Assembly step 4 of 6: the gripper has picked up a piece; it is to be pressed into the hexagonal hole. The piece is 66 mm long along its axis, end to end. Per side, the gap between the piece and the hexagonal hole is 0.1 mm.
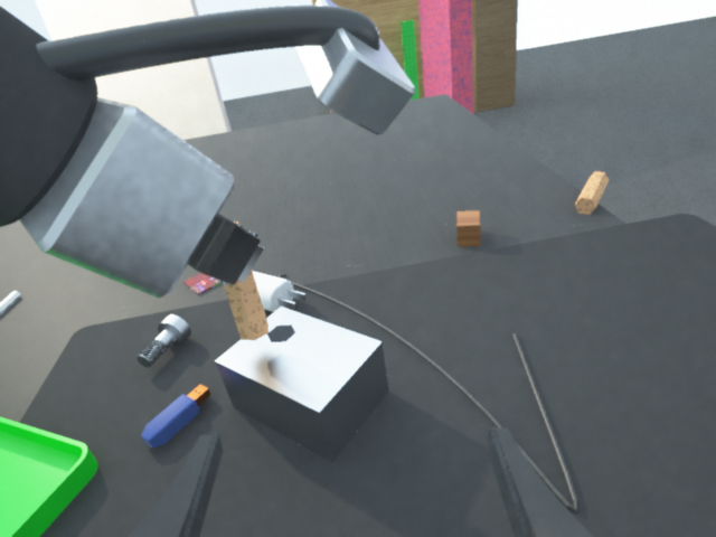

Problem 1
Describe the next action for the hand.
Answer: Swing the piece's back end 8° nearer to the camera, pivoting on its tip. Turn it 13° anticlockwise, as seen from its back end. Shift the piece 15 mm to the right and 8 mm further from the camera. Then push it straight in.

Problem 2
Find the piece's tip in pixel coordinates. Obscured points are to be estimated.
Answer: [255, 332]

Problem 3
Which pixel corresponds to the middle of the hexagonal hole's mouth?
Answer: [281, 333]

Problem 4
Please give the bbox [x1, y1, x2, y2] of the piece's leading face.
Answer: [241, 324, 268, 340]

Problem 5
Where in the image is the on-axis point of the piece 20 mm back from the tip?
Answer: [246, 302]

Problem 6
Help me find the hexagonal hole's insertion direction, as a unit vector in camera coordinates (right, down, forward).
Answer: [0.14, 0.84, 0.52]

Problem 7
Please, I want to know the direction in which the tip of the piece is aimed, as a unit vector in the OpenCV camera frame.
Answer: [0.18, 0.90, 0.40]

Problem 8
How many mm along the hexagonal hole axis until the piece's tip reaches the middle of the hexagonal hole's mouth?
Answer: 13 mm

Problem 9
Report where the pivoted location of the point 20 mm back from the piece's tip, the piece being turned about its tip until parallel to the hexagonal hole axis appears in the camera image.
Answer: [246, 305]

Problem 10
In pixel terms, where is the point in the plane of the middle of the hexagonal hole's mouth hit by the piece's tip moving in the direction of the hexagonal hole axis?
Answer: [260, 348]

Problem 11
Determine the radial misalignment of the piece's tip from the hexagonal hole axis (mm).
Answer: 17

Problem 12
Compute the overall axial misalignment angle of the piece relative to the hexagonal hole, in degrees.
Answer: 8
